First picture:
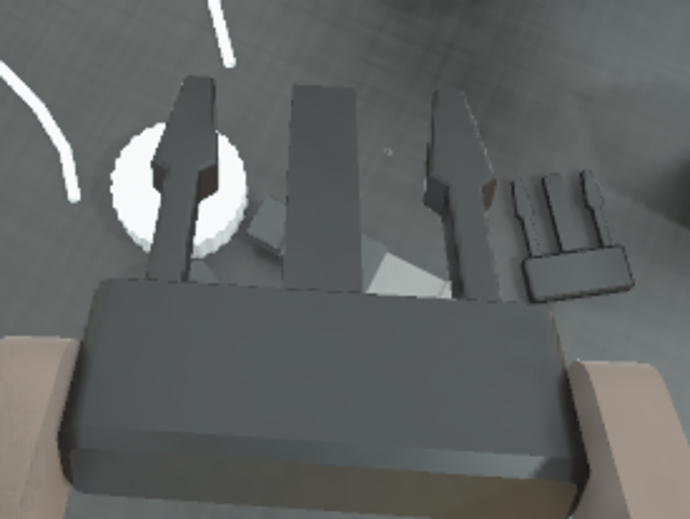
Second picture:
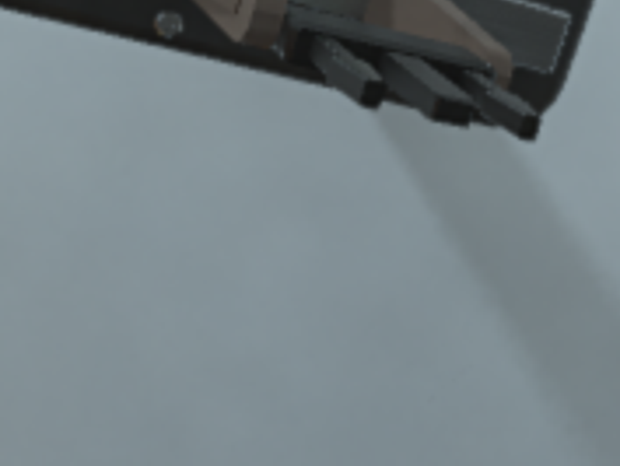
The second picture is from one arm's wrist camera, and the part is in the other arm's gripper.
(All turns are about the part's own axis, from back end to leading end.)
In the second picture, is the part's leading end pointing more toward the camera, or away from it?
Toward
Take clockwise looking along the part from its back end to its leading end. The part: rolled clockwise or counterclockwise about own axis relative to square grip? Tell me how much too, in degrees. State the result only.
Clockwise, 2 degrees
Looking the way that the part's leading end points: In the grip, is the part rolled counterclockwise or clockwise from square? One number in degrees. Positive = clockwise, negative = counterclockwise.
2
